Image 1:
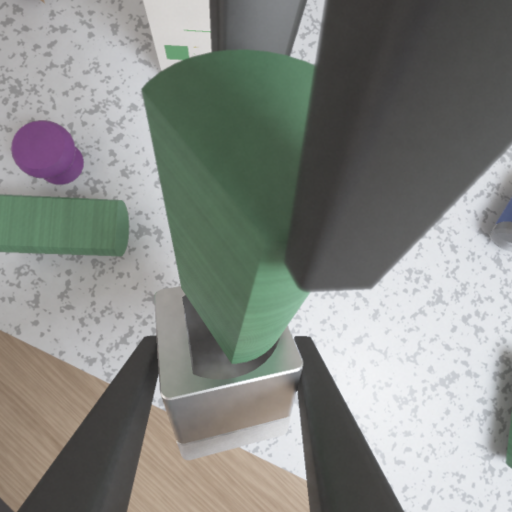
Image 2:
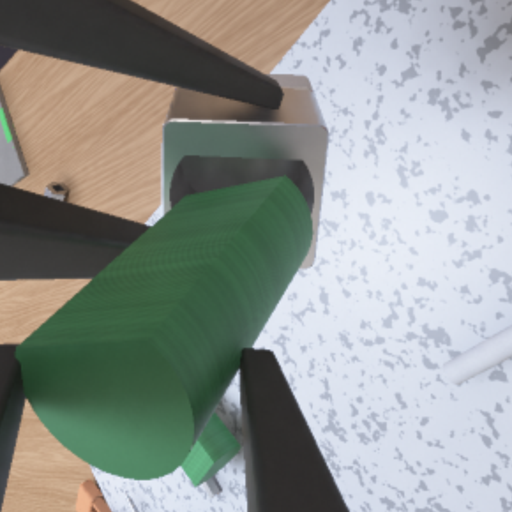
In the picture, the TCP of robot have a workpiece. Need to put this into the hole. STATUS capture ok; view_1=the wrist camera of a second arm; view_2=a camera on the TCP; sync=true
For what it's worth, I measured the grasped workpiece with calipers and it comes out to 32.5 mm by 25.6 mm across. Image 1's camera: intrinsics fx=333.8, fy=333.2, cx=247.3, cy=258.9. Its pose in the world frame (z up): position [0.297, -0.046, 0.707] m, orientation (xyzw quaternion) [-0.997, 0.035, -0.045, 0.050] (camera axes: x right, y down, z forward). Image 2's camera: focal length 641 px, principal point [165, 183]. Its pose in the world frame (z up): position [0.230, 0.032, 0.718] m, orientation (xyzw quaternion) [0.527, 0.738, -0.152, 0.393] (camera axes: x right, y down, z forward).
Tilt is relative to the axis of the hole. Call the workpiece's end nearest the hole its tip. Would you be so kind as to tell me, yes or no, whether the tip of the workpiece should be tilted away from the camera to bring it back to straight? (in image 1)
No
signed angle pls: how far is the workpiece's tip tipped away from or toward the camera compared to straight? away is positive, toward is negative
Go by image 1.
+20.4°
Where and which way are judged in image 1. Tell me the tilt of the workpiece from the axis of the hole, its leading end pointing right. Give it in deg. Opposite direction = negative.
-3.2
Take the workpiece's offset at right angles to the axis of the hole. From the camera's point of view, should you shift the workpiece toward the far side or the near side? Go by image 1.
The near side
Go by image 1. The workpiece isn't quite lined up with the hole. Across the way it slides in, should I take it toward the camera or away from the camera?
toward
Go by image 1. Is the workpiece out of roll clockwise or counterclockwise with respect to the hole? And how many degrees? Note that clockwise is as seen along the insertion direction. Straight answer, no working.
Counterclockwise, 22.6 degrees
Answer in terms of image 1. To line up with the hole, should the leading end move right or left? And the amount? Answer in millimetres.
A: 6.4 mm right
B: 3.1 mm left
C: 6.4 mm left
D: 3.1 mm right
B
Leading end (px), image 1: [231, 307]
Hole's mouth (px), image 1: [222, 325]
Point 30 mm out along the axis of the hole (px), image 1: [217, 249]
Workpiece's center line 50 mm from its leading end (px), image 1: [248, 204]
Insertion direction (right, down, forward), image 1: [-0.01, 0.74, 0.67]
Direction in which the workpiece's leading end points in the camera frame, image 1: [-0.10, 0.47, 0.88]
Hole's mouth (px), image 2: [241, 198]
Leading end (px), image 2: [245, 221]
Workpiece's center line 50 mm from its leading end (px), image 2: [146, 339]
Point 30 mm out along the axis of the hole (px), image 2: [241, 261]
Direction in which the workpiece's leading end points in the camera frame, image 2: [0.45, -0.36, 0.82]
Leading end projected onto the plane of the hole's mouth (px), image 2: [245, 210]
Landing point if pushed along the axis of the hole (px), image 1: [232, 319]
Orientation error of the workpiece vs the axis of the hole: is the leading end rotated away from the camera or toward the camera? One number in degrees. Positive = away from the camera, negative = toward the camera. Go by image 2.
+1.4
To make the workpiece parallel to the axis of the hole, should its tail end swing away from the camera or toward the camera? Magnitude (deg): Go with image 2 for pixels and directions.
Away, 1.4 degrees
